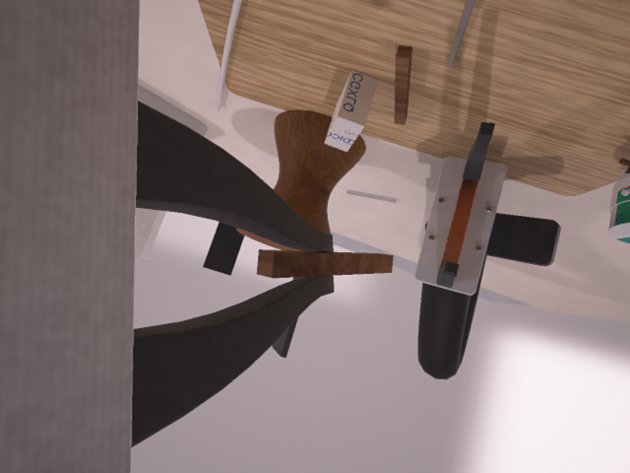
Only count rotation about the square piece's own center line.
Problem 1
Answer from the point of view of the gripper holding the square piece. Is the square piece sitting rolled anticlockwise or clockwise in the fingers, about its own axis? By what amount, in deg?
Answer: 8 deg clockwise
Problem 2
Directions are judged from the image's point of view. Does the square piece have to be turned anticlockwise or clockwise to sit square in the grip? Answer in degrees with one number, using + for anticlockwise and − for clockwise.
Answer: 8
